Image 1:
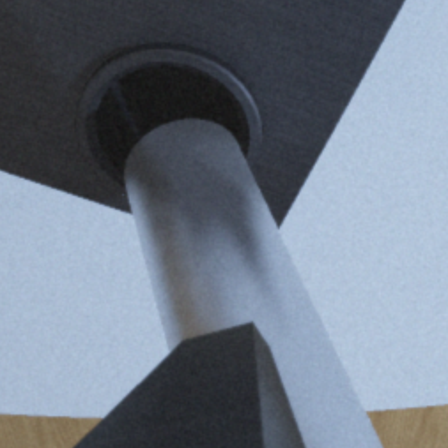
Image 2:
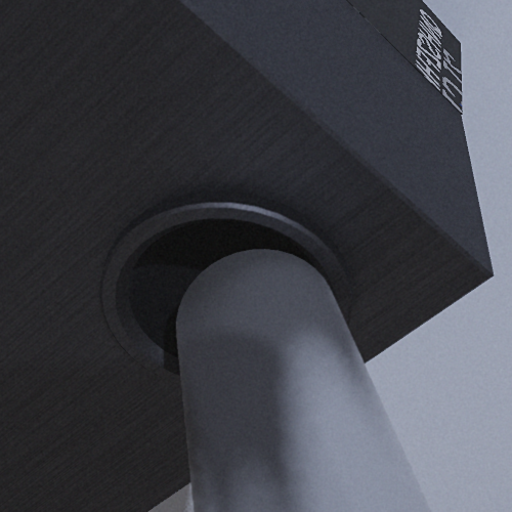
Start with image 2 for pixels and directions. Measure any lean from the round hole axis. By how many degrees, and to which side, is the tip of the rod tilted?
9.0° to the left

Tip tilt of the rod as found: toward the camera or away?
As found, the tip is tilted 16.4° away from the camera.

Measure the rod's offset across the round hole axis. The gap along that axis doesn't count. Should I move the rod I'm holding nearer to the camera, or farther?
I should move it farther.

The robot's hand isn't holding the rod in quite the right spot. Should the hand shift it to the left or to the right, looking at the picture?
It should shift it to the left.

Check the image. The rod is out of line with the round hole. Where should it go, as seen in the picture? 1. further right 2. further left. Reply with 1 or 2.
2
